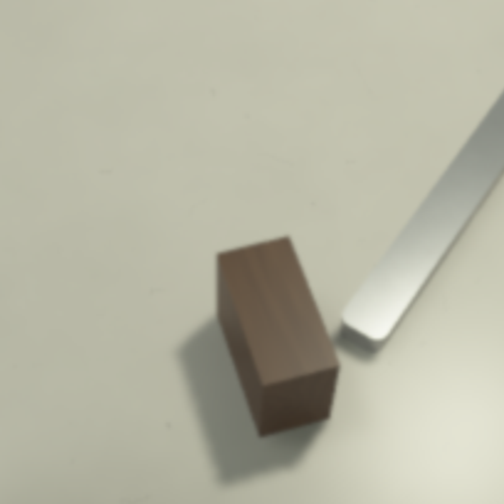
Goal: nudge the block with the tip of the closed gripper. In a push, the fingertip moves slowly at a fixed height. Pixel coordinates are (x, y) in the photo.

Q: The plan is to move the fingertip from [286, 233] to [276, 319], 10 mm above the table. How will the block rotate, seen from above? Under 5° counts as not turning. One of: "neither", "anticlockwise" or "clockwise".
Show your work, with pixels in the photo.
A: In the photo, it goes mostly down.
The center of mass is at [274, 337]. Projected to the push's height, it's at [272, 354].
The push's line passes through the center of mass.
Pushing down, through the center of mass, slides it with almost no turn.
Answer: neither
